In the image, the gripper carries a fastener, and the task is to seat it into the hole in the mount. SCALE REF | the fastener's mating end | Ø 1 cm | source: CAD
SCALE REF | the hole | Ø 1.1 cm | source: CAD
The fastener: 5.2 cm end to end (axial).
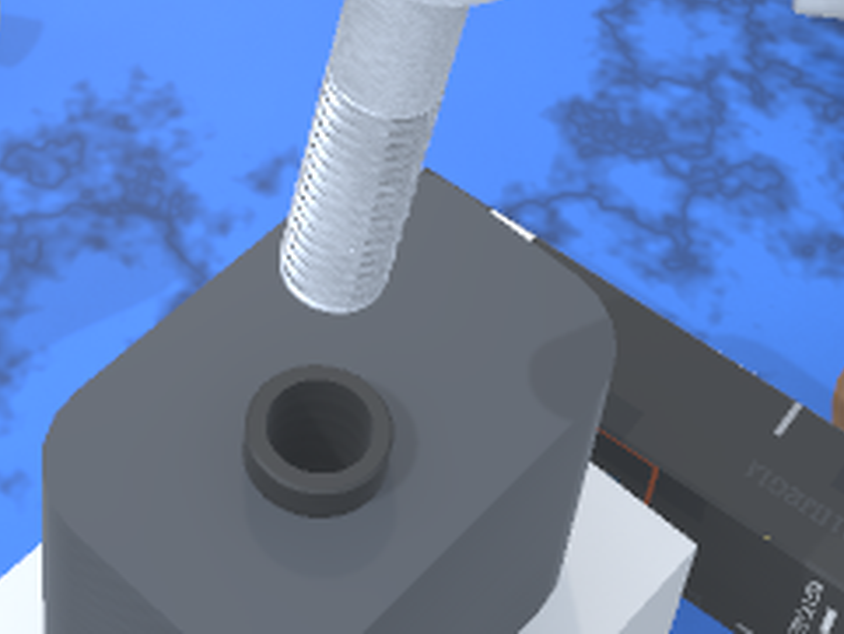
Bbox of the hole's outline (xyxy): [265, 380, 373, 473]
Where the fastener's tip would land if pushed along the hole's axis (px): (306, 484)
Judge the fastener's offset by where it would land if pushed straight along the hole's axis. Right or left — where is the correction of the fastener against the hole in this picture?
Right
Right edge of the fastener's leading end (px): (385, 280)
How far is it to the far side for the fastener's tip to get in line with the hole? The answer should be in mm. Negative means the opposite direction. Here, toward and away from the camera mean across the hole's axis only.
+6.9
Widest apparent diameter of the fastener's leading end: 108 px
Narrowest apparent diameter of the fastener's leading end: 86 px
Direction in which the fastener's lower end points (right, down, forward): [-0.15, 0.74, 0.65]
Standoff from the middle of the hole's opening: 34.4 mm
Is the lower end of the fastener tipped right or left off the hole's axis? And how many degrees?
5° left
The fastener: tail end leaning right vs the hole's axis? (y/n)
Yes
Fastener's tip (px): (332, 270)
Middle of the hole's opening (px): (319, 425)
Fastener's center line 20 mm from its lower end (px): (372, 125)
